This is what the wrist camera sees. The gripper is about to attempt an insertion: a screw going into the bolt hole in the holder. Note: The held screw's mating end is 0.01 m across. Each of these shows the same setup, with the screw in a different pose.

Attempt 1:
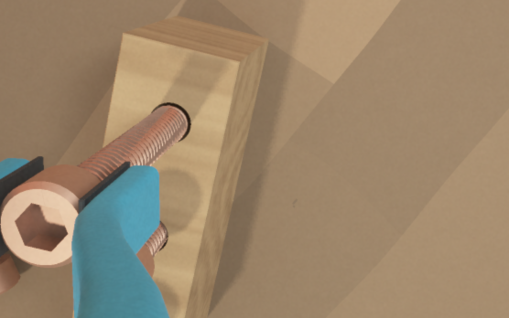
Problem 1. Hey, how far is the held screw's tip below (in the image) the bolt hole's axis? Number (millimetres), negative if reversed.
0
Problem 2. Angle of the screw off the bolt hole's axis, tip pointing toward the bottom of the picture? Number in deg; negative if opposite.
0
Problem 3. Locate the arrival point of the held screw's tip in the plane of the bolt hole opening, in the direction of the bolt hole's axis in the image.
[170, 122]

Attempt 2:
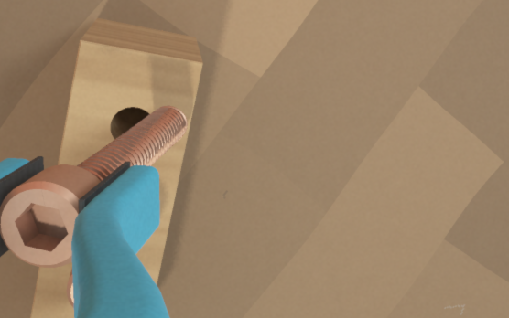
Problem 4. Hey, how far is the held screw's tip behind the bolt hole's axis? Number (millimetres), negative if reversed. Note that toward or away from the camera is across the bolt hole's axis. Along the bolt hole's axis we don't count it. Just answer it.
-3
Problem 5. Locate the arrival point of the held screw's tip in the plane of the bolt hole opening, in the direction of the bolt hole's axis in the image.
[169, 118]

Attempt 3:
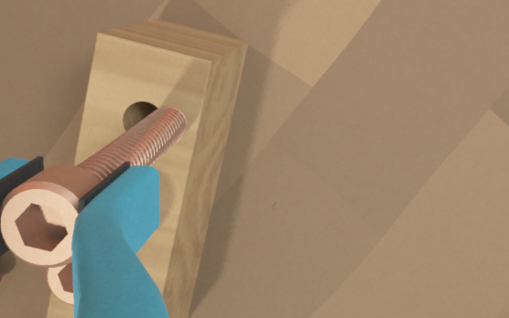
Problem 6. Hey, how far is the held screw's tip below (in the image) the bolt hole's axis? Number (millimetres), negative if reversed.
0
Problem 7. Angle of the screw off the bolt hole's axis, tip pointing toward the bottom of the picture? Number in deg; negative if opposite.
-1
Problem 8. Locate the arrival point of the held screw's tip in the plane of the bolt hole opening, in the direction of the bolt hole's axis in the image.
[172, 121]

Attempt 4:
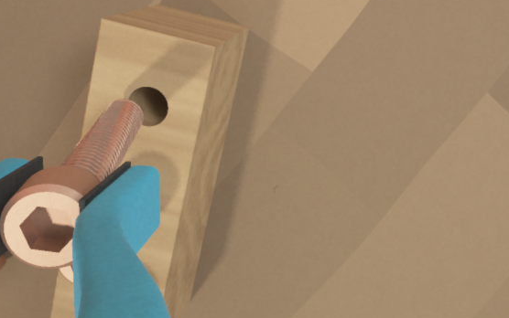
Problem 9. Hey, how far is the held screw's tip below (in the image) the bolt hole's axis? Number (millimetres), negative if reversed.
1
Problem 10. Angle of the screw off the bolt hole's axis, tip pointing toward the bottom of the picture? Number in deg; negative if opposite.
-2
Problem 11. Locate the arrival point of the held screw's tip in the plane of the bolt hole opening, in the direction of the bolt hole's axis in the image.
[133, 110]

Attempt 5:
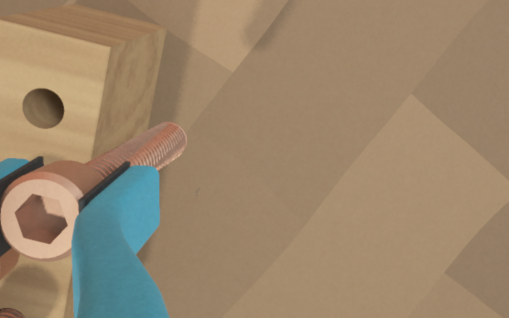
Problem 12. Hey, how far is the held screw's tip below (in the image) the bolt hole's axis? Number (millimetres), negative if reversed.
8
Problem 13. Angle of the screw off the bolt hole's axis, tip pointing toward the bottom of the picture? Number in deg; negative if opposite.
5
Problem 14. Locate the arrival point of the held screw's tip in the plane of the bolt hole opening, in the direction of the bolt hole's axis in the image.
[170, 138]
